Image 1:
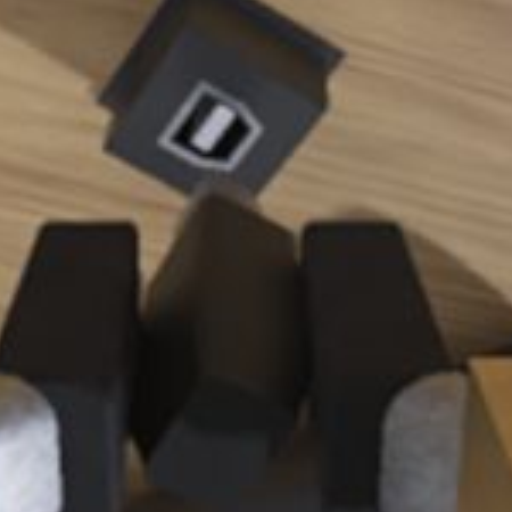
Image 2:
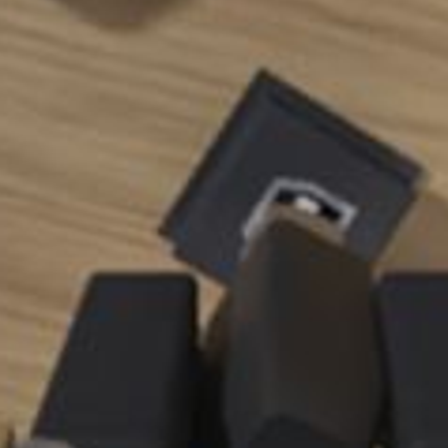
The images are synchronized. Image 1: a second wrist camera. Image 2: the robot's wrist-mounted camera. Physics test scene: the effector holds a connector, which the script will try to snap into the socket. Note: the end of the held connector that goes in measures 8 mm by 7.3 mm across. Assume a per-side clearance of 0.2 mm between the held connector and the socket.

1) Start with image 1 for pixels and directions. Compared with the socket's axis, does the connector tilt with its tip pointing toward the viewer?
no
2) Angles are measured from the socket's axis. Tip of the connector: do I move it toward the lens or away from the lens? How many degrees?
Toward the lens, 10°
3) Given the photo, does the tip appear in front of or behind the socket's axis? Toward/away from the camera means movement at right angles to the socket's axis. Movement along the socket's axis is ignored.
behind
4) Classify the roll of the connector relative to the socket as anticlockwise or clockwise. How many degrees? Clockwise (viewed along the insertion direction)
anticlockwise, 3°
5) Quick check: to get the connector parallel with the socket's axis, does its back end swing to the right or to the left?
left
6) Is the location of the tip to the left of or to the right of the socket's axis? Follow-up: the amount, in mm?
right, 2 mm
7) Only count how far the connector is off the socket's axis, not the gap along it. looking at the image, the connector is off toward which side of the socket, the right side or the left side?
the right side
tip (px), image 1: (219, 211)
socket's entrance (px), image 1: (213, 131)
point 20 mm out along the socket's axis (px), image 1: (202, 232)
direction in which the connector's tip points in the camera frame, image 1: [0.00, -0.31, 0.95]
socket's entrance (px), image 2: (295, 226)
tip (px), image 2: (288, 241)
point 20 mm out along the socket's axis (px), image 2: (307, 278)
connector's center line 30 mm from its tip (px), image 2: (288, 414)
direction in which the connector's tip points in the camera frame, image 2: [0.00, -0.31, 0.95]
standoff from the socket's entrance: 14 mm
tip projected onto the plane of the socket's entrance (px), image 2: (282, 210)
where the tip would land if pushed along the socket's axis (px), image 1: (225, 145)
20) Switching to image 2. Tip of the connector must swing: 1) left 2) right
1
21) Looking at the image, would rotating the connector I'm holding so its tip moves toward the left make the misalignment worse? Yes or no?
No
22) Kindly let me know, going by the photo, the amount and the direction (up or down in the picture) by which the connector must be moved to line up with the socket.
Down, 2 mm
